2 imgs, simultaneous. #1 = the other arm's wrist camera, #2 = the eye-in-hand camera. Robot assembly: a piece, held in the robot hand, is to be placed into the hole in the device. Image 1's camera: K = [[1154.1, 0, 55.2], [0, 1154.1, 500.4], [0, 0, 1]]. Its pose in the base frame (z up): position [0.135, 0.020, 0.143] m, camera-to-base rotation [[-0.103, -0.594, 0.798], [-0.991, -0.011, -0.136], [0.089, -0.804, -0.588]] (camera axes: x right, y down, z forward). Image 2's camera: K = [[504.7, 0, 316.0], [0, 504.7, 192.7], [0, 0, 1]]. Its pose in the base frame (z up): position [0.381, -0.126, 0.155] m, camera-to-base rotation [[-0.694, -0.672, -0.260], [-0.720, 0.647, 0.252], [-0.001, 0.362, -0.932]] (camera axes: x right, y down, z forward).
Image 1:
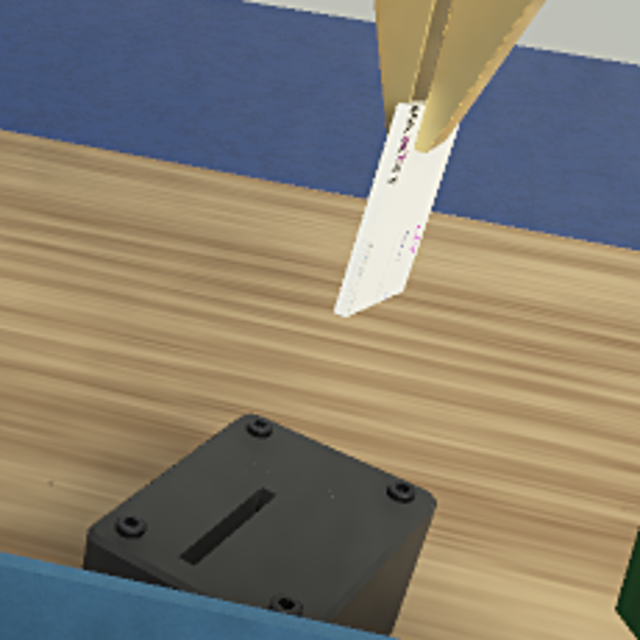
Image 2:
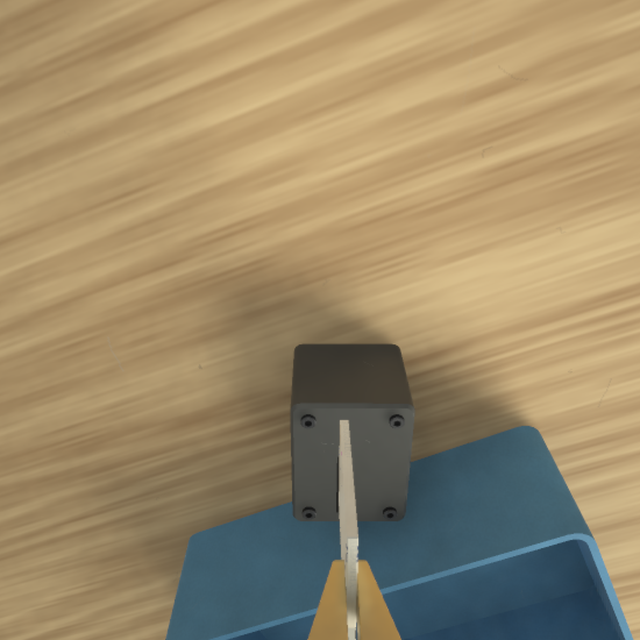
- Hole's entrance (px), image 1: (229, 524)
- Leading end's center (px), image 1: (369, 302)
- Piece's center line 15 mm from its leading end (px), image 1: (398, 212)
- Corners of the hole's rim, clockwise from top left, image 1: (177, 557), (261, 487), (277, 494), (194, 566)
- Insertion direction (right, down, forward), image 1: [-0.09, 0.80, 0.59]
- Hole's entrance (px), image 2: (341, 485)
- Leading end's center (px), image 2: (343, 461)
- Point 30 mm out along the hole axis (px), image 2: (346, 587)
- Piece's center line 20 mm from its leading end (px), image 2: (347, 533)
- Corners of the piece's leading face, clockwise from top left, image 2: (339, 419), (348, 419), (347, 502), (338, 502)
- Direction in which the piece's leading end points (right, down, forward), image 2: [0.01, -0.23, 0.97]
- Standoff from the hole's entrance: 24.2 mm
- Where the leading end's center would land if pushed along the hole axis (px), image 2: (339, 390)
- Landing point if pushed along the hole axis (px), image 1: (335, 427)

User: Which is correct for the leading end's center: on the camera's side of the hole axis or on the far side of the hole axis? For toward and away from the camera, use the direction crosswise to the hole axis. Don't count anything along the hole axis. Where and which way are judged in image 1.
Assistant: Far side

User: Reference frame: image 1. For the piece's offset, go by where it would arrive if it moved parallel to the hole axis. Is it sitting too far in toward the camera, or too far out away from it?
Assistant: Too far out away from it

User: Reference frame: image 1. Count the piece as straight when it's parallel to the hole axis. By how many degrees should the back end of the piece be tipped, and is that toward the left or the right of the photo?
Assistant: 2.6°, toward the left.

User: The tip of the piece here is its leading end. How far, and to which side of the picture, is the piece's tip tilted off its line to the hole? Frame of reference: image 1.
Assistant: 2.6° to the left

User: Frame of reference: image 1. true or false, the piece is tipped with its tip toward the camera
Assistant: true

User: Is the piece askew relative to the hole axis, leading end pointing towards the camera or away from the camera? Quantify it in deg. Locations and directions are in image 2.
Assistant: 8.0° away

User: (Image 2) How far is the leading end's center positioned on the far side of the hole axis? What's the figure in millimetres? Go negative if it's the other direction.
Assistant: -38.2

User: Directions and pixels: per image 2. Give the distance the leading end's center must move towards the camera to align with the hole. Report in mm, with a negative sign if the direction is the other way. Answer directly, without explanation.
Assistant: -38.2
